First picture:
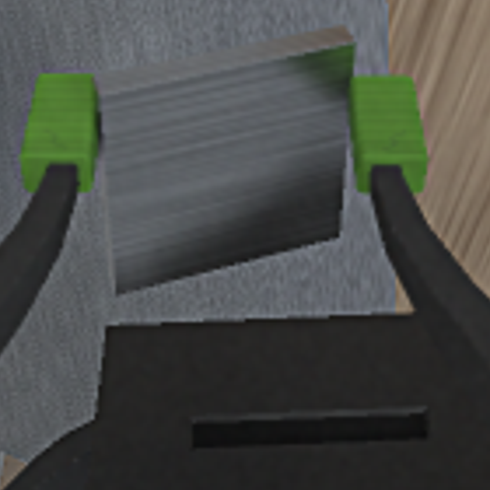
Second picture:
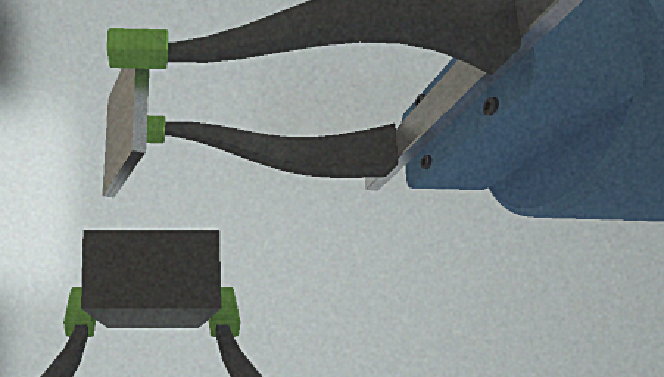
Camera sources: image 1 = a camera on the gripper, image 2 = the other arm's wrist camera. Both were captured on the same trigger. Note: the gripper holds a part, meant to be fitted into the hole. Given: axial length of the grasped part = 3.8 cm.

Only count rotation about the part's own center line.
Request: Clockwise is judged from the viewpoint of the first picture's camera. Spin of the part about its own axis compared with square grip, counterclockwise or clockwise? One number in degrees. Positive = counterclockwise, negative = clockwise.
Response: 19
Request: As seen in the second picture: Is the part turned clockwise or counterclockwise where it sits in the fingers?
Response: clockwise
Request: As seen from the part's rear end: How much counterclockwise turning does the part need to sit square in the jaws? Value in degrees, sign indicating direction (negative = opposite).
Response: -19
